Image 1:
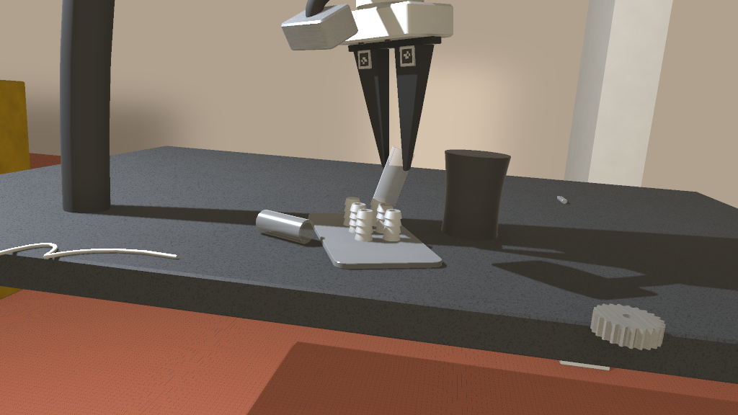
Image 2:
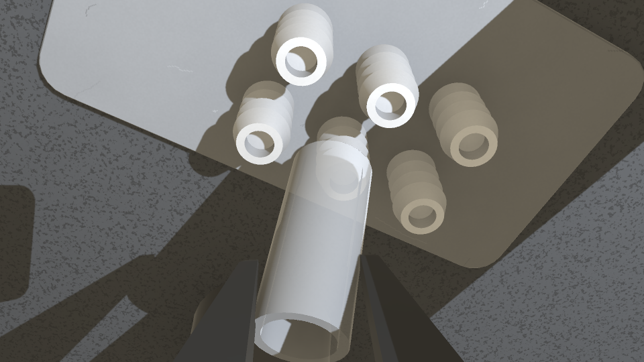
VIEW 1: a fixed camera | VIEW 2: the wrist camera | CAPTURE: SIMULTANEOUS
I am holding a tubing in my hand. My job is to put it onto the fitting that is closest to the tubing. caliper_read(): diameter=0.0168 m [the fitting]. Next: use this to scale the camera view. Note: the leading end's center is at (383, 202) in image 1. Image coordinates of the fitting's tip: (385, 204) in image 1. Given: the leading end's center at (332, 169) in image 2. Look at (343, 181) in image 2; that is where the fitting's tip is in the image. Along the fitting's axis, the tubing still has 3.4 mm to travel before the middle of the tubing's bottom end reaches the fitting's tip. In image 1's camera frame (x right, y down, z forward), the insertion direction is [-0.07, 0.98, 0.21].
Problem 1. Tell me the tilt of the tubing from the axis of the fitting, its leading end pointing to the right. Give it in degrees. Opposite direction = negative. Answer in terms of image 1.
-17

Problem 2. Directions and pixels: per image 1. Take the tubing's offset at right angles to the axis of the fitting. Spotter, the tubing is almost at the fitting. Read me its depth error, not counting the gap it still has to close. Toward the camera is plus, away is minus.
+6.7 mm

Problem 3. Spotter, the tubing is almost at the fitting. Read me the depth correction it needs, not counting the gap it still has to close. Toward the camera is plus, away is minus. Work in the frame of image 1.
-6.7 mm

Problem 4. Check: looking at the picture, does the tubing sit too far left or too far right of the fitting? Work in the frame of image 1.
Too far left

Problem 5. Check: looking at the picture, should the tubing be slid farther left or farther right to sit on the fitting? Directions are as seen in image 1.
Farther right

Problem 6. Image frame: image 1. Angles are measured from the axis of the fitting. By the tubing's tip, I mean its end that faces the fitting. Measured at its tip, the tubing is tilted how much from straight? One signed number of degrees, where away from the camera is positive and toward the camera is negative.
-5°

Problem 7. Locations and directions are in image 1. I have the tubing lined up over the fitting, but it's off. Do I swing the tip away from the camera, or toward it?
Away from the camera.
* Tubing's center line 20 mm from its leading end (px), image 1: (391, 182)
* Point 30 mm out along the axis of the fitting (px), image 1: (388, 173)
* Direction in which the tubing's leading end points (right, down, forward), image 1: [-0.35, 0.93, 0.13]
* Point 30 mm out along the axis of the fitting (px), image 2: (346, 244)
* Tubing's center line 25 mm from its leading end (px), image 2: (318, 239)
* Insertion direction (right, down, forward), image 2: [0.01, -0.51, 0.86]
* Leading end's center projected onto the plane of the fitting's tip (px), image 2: (332, 163)
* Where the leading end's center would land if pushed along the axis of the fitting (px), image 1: (383, 205)
